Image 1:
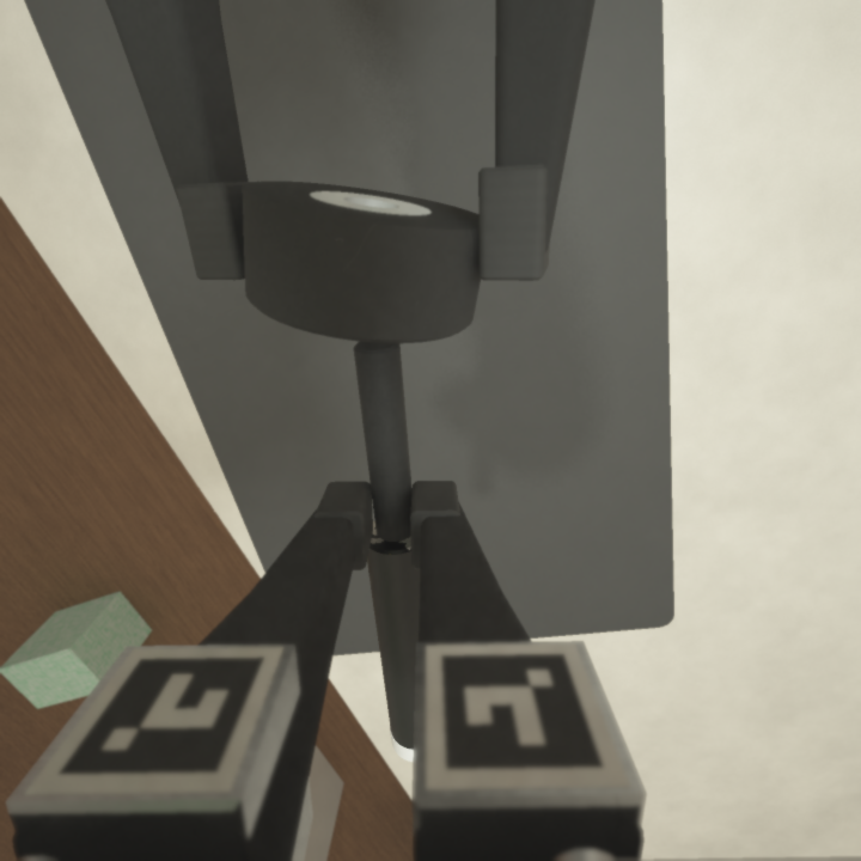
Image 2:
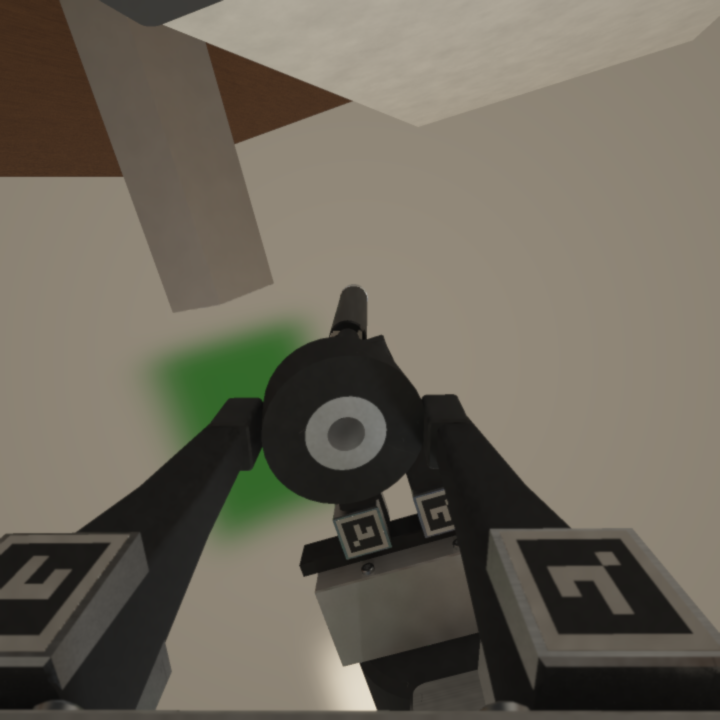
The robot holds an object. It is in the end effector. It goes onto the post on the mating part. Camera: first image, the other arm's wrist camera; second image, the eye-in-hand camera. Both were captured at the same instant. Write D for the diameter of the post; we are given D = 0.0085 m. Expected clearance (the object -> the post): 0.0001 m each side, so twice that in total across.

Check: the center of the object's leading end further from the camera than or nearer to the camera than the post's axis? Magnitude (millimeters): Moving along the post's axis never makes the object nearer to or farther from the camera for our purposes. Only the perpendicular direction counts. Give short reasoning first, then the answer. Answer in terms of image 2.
Image 2: leading end at (336, 404), post at (341, 385)
Image 1: leading end at (363, 303), post at (376, 343)
Let g be the gap along the axis, d the offset away from image 2's camera, and s the offset to the right in image 2
s ≈ -0.3 mm
In image 2 it looks 5.2 mm out along the axis: 0.4 g + 0.91 d = 5.2
In image 1 it looks 6.9 mm out along the axis: 0.96 g - 0.25 d - 0.16 s = 6.9
Solving: g = 7.7 mm, d = 2.3 mm
Answer: 2.3 mm further

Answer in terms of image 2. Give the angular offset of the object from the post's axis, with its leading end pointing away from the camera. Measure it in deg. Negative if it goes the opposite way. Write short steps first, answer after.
Leading end at (336, 404)
10 mm back along its center line: (342, 422)
If it were straight, that would be at (334, 423)
The difference has a component of 1.8 px nearer to the camera
At about 3.68 px/mm, that's 1.8 / 3.68 = 0.5 mm
Its rear end leans asin(0.5 / 10) = 3° that way, so its leading end points further from the camera
Answer: 3

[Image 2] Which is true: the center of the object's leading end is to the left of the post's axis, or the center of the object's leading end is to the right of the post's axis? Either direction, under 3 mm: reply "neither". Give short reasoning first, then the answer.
Leading end at (336, 404), post at (341, 385)
Gap along the axis ≈ 7.7 mm
Pushed straight on, it lands at (338, 392)
Its miss has a component of 1.3 px to the left
Scale that way ≈ 3.6 px/mm
Offset = 1.3 / 3.6 = 0.4 mm
Answer: neither

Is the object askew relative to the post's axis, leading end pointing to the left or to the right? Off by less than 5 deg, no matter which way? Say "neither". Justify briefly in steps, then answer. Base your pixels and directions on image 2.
Leading end at (336, 404)
10 mm back along its center line: (342, 422)
If it were straight, that would be at (334, 423)
The difference has a component of 8.2 px to the right
At about 4.16 px/mm, that's 8.2 / 4.16 = 2.0 mm
Its rear end leans asin(2.0 / 10) = 12° that way, so its leading end points to the left
Answer: Left
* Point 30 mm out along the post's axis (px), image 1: (356, 155)
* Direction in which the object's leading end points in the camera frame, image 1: [-0.15, 0.86, 0.49]
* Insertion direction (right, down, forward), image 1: [0.05, 0.89, 0.46]
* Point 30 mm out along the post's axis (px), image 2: (332, 441)
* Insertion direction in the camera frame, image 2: [0.02, -0.35, 0.94]
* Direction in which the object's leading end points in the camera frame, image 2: [-0.18, -0.32, 0.93]
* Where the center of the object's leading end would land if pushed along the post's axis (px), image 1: (367, 347)

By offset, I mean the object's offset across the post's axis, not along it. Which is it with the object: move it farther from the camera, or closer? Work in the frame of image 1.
Move it farther from the camera, 1.7 mm.

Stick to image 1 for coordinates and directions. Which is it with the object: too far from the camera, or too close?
Too close to the camera, 1.7 mm.

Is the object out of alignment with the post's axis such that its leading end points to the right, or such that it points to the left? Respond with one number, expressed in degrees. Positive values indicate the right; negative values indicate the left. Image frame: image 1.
-11

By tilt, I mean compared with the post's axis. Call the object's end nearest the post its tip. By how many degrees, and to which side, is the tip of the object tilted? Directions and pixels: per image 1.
11° to the left
